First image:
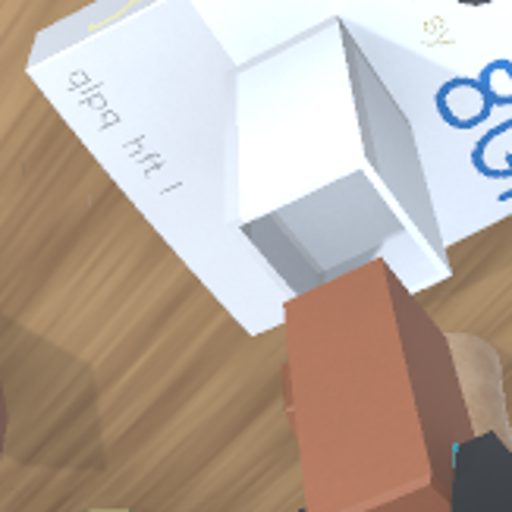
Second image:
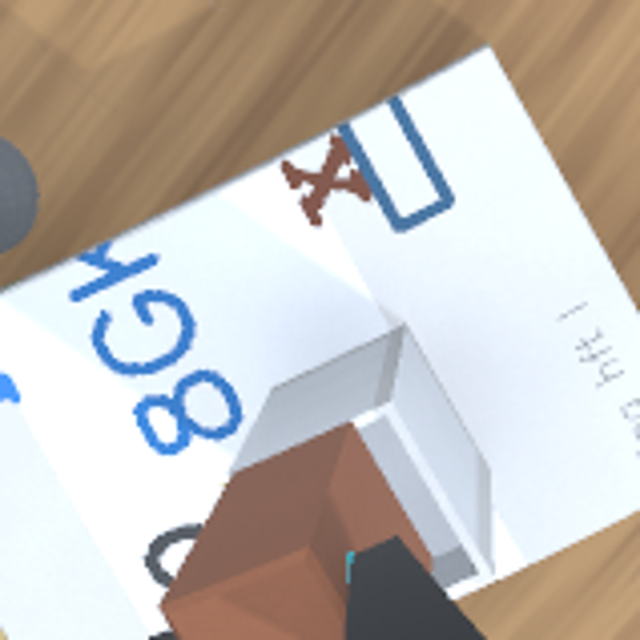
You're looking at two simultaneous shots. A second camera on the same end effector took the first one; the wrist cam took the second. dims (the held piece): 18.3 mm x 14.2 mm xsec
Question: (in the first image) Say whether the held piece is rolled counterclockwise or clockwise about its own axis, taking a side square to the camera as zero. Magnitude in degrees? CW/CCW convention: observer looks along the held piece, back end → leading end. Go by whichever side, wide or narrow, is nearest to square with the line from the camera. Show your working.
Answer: Across its leading end, its midline runs from [323, 337] to [409, 297]
Square to the camera, that would run from [317, 326] to [414, 309]
So it's rolled about 21° counterclockwise
Answer: counterclockwise, 21 degrees

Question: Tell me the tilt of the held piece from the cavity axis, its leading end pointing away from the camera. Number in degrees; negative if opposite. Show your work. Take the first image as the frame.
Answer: If it were straight, the held piece would be seen about 44° from end-on
It's seen about 44° from end-on
Its back end leans 44 - 44 = 0°
Answer: 0

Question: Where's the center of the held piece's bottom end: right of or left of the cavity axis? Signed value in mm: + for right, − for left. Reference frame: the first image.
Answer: 1.7

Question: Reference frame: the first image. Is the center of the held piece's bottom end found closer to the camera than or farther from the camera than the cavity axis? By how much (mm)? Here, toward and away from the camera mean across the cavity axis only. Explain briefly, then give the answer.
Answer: The first image: leading end at [366, 318], cavity at [341, 252]
The second image: leading end at [333, 514], cavity at [360, 529]
Let g be the gap along the axis, d the offset away from the first image's camera, and s the offset to the right in the first image
s ≈ 1.7 mm
In the first image it looks 9.3 mm out along the axis: 0.66 g + 0.76 d - 0.01 s = 9.3
In the second image it looks -1.1 mm out along the axis: 0.37 g - 0.89 d + 0.25 s = -1.1
Solving: g = 8.2 mm, d = 5.1 mm
Answer: farther, 5.1 mm
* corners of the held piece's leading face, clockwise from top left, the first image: [290, 300], [377, 258], [438, 333], [355, 372]
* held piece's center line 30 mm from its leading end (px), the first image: [402, 493]
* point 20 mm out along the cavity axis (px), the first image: [358, 356]
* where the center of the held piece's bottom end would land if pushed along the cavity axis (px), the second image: [340, 489]
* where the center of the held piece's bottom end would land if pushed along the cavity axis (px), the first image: [359, 277]

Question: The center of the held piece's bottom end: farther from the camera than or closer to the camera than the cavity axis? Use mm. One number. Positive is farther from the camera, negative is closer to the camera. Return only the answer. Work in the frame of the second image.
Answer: -4.4

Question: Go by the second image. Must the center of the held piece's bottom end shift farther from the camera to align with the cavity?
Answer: yes
